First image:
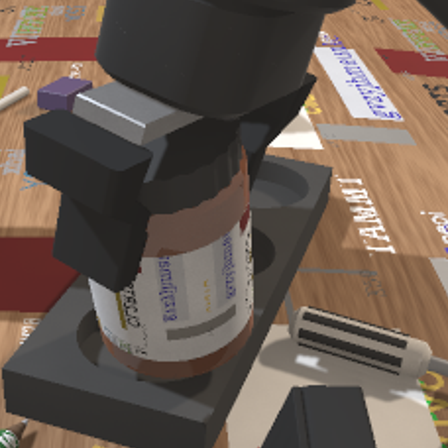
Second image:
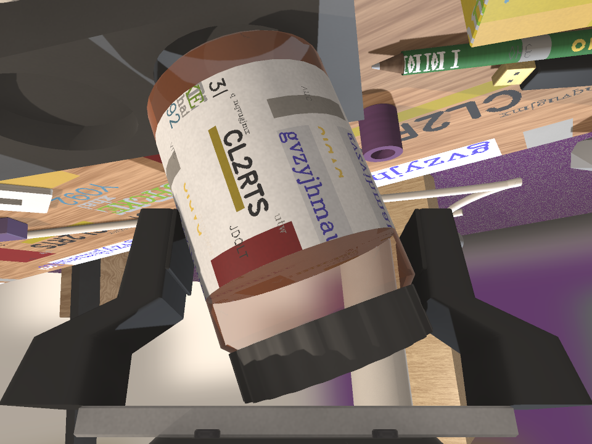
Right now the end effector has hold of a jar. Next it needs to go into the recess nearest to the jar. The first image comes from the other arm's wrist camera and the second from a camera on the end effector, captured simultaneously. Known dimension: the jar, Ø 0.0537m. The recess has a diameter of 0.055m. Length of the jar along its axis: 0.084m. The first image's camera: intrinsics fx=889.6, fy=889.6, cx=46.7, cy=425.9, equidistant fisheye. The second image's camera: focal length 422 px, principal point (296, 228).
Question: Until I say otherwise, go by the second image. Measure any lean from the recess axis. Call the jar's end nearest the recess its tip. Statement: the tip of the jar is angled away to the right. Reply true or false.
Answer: false
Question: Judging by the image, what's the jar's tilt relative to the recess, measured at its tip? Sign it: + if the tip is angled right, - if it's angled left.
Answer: -15°
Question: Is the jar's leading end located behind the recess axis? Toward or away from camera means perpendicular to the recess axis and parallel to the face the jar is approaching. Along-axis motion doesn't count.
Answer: No
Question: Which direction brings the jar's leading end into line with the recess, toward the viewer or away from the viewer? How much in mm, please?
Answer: Away, 9.0 mm
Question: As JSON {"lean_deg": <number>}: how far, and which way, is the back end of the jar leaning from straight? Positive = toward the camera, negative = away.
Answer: {"lean_deg": 2}
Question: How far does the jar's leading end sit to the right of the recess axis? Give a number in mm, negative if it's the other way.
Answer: -1.8
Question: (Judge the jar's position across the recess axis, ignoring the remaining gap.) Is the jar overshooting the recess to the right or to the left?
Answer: left
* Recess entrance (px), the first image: (152, 334)
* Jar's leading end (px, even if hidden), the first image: (176, 321)
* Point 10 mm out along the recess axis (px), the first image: (153, 311)
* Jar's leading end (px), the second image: (236, 92)
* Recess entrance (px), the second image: (241, 82)
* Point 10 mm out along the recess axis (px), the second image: (242, 110)
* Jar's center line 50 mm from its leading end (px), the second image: (293, 243)
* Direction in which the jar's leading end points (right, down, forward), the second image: [-0.35, -0.91, 0.23]
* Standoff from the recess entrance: 8.9 mm
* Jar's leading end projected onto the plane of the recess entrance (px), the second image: (234, 66)
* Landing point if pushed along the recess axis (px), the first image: (175, 341)
